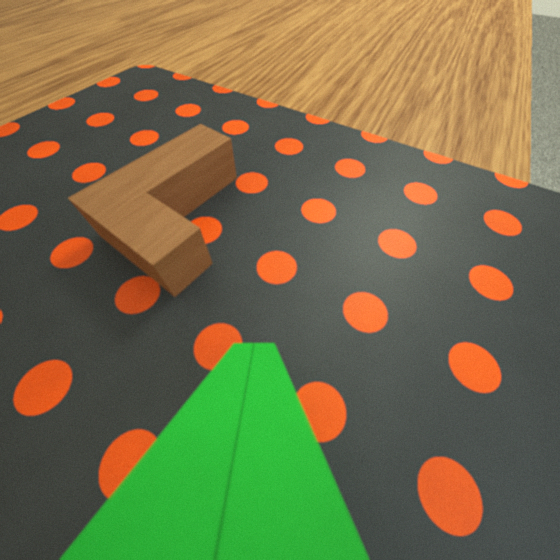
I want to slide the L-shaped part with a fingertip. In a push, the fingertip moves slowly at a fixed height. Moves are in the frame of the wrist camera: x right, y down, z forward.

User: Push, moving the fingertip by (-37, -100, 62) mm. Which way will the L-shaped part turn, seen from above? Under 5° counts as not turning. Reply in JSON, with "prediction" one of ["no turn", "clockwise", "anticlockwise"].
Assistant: {"prediction": "anticlockwise"}

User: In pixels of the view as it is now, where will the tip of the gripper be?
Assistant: (202, 156)

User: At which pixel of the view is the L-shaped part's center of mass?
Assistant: (165, 202)
